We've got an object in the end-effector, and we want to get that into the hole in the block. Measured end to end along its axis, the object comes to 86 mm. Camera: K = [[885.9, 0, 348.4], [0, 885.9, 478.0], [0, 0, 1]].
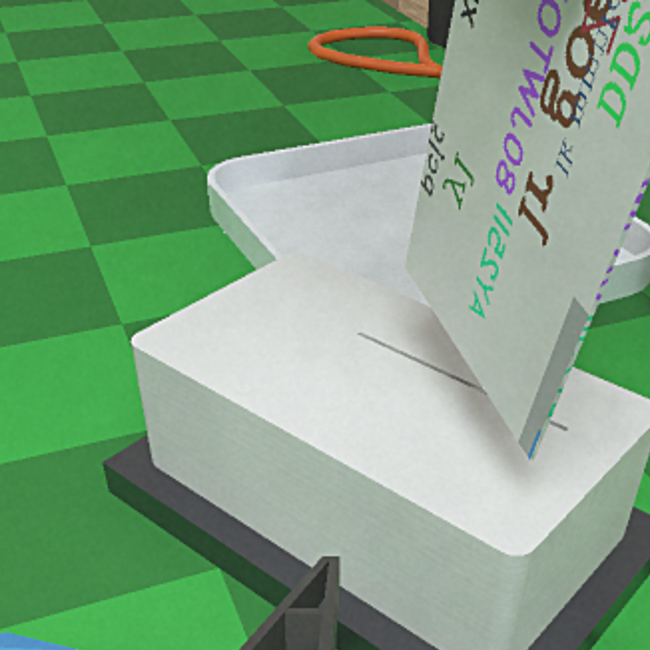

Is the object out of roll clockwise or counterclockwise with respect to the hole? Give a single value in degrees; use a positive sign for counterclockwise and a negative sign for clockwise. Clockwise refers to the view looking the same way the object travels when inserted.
-28
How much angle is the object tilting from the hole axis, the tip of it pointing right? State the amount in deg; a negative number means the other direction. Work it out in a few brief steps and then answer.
Tip at (463, 355)
50 mm back along its center line: (534, 100)
If it were straight, that would be at (496, 76)
The difference has a component of 39.9 px right
At about 6.84 px/mm, that's 39.9 / 6.84 = 5.8 mm
Its top leans asin(5.8 / 50) = 7° that way, so its tip points left
So: -7
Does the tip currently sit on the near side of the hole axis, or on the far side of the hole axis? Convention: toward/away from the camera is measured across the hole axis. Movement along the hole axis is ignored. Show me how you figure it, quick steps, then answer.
Tip at (463, 355), hole at (455, 378)
Gap along the axis ≈ 17.3 mm
Pushed straight in, it lands at (455, 427)
Its miss has a component of 48.8 px to the near side
Scale that way ≈ 2.87 px/mm
Offset = 48.8 / 2.87 = 17.0 mm
So: near side
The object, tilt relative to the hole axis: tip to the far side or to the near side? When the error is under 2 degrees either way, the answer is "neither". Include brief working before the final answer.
If it were straight, the object would be seen about 57° from end-on
It's seen about 49° from end-on
Its top leans 57 - 49 = 8° to the near side, so its tip points to the far side
So: far side
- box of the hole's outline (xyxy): [360, 333, 564, 429]
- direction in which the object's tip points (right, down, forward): [-0.11, 0.63, 0.77]
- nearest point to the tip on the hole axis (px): (463, 308)
